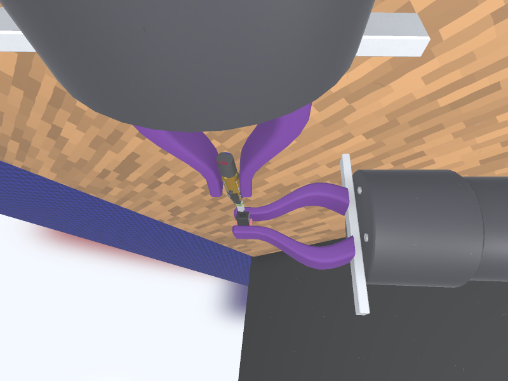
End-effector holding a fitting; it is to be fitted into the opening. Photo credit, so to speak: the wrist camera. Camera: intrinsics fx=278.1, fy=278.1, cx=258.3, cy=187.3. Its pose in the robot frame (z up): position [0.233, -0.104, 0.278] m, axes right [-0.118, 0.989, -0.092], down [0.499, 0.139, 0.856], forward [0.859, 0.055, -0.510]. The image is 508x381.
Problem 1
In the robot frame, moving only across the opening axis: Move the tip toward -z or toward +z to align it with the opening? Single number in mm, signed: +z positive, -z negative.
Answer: -1.7
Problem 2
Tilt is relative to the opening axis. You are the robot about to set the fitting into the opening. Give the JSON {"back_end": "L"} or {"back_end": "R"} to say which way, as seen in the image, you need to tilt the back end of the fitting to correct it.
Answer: {"back_end": "R"}
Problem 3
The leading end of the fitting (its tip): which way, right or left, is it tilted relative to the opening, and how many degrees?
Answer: Right, 2.9°
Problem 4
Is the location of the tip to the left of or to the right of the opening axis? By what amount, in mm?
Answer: Left, 0.5 mm
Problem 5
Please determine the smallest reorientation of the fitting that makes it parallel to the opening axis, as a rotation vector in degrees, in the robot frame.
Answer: [0, -1, -3]
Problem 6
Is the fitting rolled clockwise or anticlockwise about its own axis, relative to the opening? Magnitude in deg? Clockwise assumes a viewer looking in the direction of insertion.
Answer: Can't tell exactly from this view: probably between 44.0° clockwise and 6.0° clockwise. A closer look or another angle would help.
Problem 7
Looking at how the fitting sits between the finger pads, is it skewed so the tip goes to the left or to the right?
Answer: Right
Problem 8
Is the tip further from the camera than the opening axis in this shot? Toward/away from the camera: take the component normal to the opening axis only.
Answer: No
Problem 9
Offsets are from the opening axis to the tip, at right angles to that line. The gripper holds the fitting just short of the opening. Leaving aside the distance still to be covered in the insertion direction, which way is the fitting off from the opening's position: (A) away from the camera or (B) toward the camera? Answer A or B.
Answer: B
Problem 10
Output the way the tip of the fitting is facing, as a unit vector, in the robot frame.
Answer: [0.98, 0.18, -0.05]
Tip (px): [240, 210]
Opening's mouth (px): [242, 214]
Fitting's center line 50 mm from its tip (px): [228, 171]
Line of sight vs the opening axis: 24.0°
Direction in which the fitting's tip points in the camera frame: [0.07, 0.47, 0.88]
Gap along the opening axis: 11.6 mm
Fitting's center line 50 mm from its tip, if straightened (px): [233, 169]
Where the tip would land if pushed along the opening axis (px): [242, 216]
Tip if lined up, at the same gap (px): [241, 207]
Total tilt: 2.9°
